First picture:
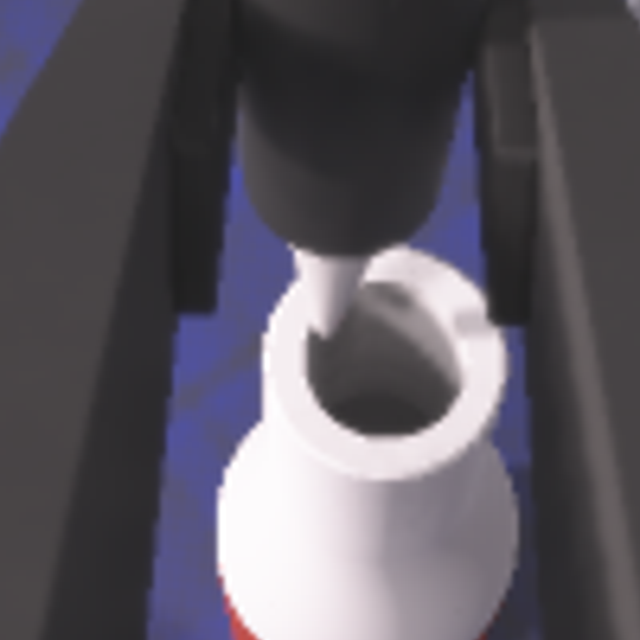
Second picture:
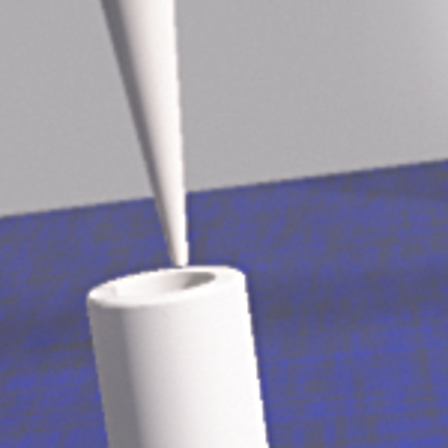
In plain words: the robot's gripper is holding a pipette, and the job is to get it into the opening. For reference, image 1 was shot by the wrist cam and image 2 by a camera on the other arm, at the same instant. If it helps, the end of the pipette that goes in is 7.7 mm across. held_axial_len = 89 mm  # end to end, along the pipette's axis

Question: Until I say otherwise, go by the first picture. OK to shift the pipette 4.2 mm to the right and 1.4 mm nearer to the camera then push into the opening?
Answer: Yes. It's already straight, so go ahead.
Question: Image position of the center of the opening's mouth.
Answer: (386, 359)
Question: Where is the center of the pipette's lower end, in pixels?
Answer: (326, 324)
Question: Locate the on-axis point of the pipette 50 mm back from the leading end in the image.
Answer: (358, 18)
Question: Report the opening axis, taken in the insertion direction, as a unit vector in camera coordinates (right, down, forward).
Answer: [-0.08, 0.42, 0.90]
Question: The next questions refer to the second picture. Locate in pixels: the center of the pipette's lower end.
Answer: (179, 264)
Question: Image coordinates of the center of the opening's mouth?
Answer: (164, 283)
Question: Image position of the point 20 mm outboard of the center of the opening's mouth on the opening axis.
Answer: (136, 95)
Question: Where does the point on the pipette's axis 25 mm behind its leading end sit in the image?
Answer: (140, 23)
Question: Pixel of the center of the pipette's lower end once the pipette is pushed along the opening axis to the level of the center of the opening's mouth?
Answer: (183, 288)
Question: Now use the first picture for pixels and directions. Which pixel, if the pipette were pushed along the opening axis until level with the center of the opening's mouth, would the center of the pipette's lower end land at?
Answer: (325, 335)
